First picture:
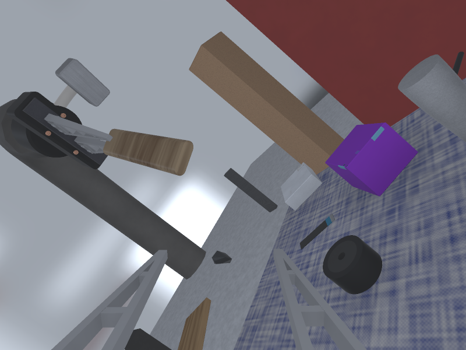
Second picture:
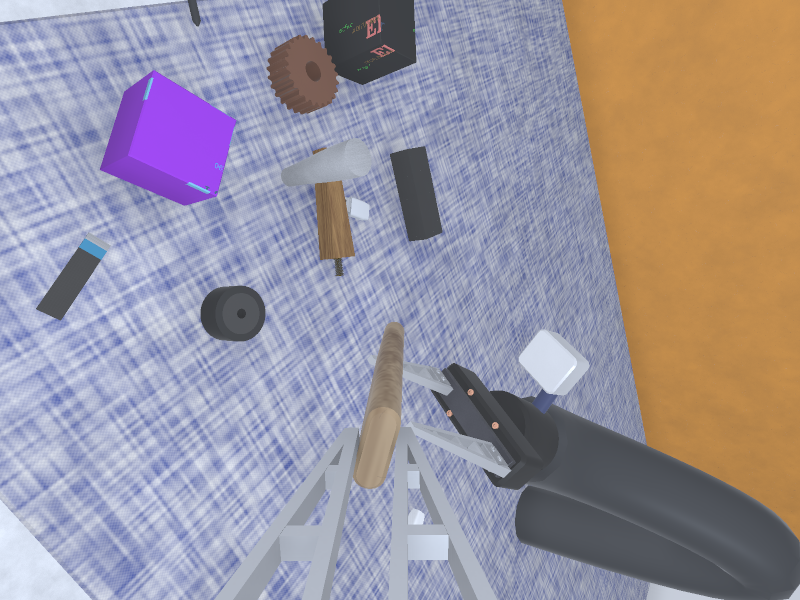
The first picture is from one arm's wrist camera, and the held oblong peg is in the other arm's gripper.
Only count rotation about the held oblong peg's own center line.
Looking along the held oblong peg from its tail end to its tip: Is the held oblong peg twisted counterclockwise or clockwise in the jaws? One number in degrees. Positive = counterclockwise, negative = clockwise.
-16.2
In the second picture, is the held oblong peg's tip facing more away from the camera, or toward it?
Away
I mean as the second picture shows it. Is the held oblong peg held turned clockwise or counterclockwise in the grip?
Clockwise
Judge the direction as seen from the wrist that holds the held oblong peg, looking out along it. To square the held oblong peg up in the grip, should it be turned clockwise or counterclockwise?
Counterclockwise
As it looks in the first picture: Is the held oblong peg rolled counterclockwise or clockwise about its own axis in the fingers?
Counterclockwise
